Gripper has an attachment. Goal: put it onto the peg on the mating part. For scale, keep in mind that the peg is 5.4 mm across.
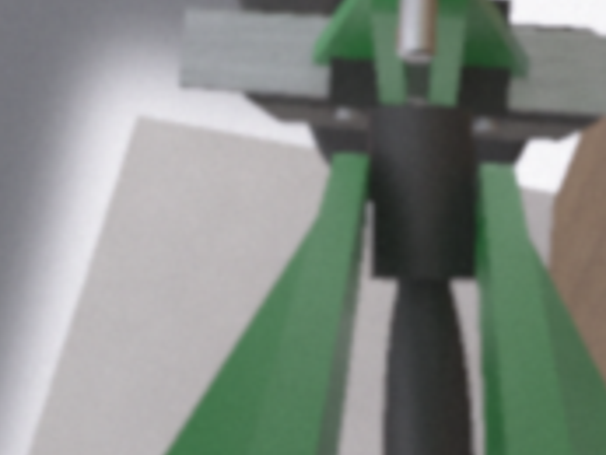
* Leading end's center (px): [419, 112]
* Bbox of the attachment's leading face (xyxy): [368, 102, 472, 120]
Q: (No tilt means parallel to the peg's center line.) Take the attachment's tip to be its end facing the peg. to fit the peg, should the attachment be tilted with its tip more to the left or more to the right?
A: right
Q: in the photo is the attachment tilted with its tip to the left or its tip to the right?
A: left
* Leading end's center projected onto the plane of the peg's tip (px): [422, 56]
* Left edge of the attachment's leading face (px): [367, 112]
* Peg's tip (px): [415, 57]
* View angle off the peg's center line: 74 degrees
